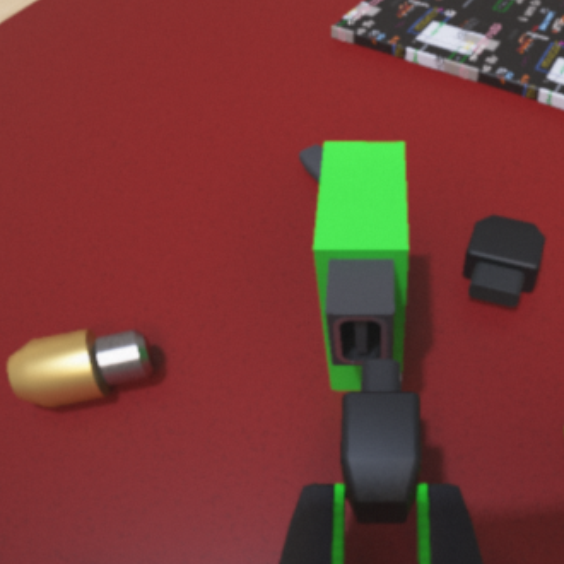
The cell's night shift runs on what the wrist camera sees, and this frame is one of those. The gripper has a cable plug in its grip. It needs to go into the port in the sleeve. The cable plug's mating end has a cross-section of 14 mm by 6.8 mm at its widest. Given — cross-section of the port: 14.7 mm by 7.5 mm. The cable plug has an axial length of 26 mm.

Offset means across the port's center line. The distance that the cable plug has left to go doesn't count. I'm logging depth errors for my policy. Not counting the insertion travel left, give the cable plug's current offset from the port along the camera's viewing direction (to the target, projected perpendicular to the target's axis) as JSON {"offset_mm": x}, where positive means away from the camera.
{"offset_mm": 1.3}
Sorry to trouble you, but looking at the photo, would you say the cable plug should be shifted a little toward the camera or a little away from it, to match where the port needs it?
toward
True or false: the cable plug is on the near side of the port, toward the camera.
False
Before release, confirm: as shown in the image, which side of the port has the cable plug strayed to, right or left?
Right
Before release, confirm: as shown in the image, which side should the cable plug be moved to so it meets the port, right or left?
Left
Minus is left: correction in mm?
-3.7 mm
